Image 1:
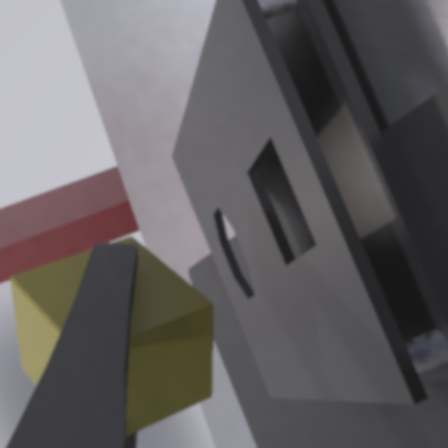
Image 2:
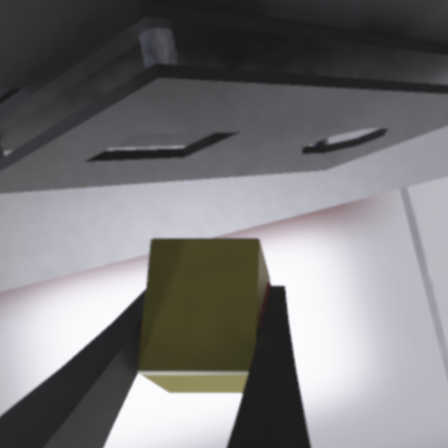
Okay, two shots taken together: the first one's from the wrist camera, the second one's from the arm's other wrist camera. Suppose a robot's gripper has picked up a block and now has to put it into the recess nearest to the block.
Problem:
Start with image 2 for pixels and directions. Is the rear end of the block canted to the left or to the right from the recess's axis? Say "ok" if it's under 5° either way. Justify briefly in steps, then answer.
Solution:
Leading end at (215, 258)
20 mm back along its center line: (208, 370)
If it were straight, that would be at (238, 367)
The difference has a component of 30.4 px to the left
At about 5.82 px/mm, that's 30.4 / 5.82 = 5.2 mm
Its rear end leans asin(5.2 / 20) = 15° that way, so its leading end points to the right
Final answer: left

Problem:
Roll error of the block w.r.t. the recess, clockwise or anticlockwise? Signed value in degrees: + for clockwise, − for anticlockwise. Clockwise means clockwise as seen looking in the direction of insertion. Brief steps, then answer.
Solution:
Across its leading end, its midline runs from (165, 258) to (265, 258)
Matched to the recess, that would run from (185, 267) to (248, 247)
So it's rolled about 44° clockwise
Final answer: 44

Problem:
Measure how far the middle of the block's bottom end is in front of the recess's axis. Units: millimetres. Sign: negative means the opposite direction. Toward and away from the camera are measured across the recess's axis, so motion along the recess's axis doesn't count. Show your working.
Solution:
Image 2: leading end at (215, 258), recess at (163, 146)
Image 1: leading end at (172, 313), recess at (278, 205)
Let g be the gap along the axis, d the offset away from image 2's camera, and s the offset to the right in image 2
s ≈ 5.3 mm
In image 2 it looks 21.7 mm out along the axis: 0.98 g + 0.21 d = 21.7
In image 1 it looks 10.3 mm across the axis (down is positive): -0.7 d + 0.72 s = 10.3
Solving: g = 24.1 mm, d = -9.3 mm
Final answer: 9.3

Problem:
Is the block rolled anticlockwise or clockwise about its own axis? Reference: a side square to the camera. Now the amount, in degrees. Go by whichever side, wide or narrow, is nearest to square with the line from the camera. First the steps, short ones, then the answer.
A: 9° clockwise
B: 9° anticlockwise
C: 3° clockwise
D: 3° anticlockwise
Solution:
Across its leading end, its midline runs from (165, 258) to (265, 258)
Square to the camera, that would run from (164, 255) to (265, 260)
So it's rolled about 9° anticlockwise
Final answer: B

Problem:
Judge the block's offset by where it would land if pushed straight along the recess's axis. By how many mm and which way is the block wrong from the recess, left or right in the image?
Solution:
5.3 mm right

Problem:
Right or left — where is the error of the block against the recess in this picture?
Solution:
Right

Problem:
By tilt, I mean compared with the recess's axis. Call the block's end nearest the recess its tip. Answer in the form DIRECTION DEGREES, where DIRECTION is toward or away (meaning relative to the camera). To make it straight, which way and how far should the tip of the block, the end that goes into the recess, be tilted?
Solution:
toward 14

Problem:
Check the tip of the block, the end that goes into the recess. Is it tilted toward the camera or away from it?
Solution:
Away from it
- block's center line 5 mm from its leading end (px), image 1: (146, 324)
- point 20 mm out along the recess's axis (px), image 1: (171, 247)
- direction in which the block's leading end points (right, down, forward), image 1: [0.81, -0.29, 0.51]
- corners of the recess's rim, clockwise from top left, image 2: (82, 162), (138, 133), (240, 132), (184, 157)
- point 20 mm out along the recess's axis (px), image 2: (183, 245)
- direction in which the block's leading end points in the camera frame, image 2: [0.00, -0.92, 0.40]
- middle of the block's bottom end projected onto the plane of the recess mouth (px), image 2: (188, 131)
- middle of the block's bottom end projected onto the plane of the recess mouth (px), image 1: (304, 260)
